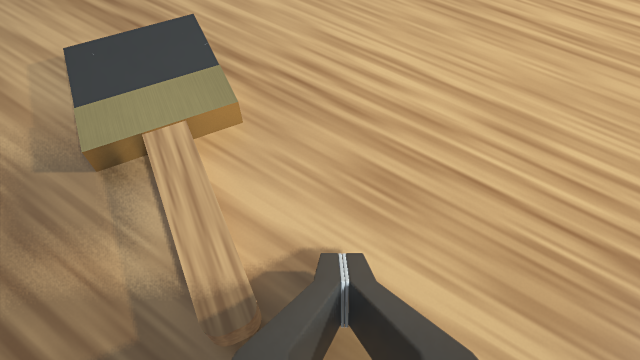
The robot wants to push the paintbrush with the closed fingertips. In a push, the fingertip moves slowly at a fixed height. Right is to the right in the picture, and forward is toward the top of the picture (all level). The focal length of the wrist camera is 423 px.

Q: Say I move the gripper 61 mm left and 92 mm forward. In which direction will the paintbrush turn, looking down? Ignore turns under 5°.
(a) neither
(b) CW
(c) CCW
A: c

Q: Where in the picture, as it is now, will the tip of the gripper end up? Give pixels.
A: [202, 83]

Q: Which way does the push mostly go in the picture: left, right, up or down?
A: up

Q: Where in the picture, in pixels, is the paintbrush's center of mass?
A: [163, 121]

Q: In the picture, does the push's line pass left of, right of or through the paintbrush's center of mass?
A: Right of it

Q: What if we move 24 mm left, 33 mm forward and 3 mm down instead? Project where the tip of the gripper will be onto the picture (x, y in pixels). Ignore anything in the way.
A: [275, 196]

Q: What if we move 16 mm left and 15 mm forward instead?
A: [295, 232]
